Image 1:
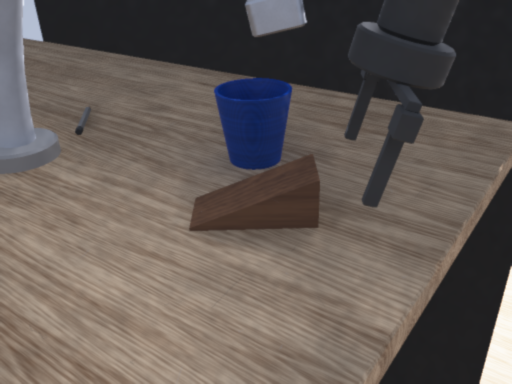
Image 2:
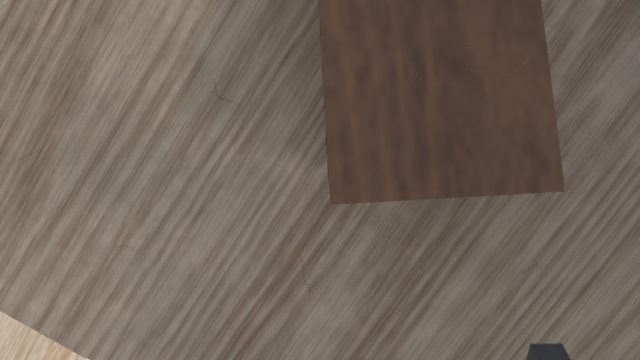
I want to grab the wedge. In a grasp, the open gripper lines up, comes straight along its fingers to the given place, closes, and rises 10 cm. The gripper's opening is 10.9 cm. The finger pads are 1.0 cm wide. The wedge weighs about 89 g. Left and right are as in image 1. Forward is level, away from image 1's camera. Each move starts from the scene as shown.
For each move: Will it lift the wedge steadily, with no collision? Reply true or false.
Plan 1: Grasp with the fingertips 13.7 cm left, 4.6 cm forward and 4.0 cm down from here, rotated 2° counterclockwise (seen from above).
false
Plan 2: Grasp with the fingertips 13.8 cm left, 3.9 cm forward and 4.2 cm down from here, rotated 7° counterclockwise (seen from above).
false
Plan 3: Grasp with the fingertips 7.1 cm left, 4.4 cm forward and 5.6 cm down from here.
true
